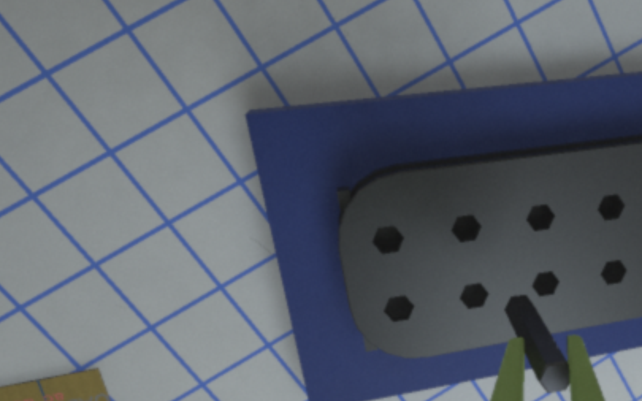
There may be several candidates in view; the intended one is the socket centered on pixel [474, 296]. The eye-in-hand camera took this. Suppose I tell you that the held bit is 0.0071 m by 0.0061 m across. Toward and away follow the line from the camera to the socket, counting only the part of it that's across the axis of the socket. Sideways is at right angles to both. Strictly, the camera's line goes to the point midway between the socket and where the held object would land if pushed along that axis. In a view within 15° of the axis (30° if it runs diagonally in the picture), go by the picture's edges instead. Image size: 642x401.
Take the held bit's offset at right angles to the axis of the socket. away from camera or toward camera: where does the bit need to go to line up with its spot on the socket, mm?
away from camera, 3.5 mm
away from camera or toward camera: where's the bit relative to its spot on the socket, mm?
toward camera, 3.5 mm
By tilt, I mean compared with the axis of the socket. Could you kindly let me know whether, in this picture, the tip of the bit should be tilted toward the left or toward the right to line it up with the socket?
The tip should be tilted toward the left.
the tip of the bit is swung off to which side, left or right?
right
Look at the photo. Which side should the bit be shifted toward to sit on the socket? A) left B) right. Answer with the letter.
A
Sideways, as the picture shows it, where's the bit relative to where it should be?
Too far right
